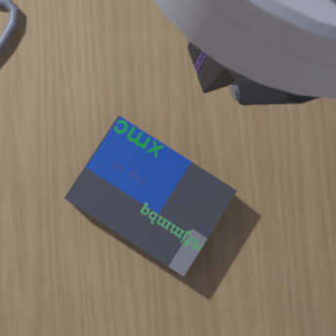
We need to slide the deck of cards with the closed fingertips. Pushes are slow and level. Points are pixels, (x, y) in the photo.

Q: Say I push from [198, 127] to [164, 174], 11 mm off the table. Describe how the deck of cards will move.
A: It slides along with almost no turn.
